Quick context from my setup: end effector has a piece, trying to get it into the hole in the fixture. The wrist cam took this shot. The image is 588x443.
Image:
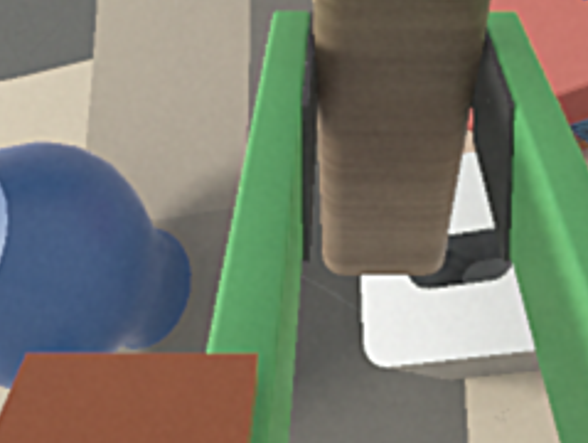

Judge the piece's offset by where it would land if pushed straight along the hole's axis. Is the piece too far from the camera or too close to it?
Too close to the camera, by 5.0 mm.

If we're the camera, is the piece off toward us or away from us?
toward us

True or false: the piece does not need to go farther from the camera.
False

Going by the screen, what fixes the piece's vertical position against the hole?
Bring it higher

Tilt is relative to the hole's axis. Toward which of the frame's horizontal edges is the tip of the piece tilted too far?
Toward the bottom edge

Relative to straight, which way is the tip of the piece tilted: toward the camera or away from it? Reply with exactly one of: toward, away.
away

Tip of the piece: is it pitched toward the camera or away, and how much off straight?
Away, 22°
